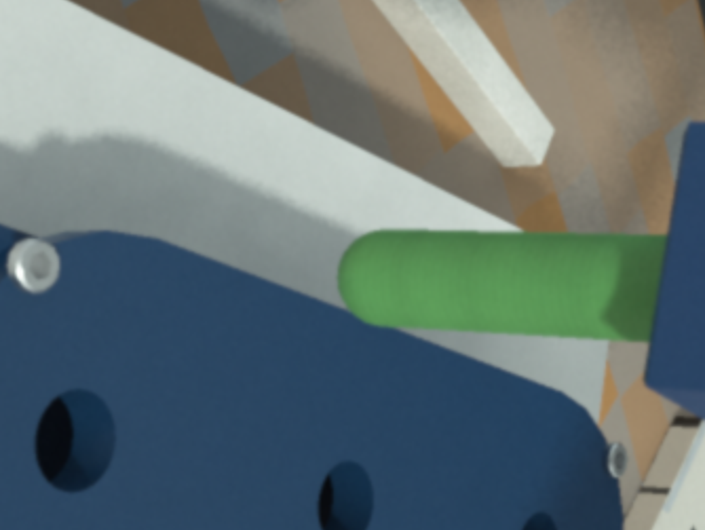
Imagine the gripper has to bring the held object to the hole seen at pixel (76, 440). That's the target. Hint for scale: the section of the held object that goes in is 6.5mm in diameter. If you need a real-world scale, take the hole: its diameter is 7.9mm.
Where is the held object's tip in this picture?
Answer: (347, 276)
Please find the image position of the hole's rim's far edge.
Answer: (115, 439)
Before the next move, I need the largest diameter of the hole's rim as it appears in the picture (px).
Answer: 104 px
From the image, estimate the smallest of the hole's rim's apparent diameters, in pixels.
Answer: 80 px
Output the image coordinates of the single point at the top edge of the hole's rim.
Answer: (78, 388)
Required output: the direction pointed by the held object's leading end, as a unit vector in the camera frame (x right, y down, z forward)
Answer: [-0.84, -0.02, 0.55]
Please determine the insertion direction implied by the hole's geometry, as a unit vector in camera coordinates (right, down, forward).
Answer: [-0.81, 0.03, 0.59]
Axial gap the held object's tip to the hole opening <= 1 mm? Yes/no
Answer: No
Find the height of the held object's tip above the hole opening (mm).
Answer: 26 mm
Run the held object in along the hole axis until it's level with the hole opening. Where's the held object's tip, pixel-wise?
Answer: (90, 279)
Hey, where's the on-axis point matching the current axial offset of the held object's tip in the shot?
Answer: (334, 460)
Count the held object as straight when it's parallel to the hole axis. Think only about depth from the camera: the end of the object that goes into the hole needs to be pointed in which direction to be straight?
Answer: Away from the camera
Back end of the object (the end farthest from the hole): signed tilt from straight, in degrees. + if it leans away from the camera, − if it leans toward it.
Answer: 3°
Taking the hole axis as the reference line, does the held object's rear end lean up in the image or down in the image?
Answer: Down
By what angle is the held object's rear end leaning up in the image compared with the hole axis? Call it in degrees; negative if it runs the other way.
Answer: -2
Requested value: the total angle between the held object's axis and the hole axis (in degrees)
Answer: 4°
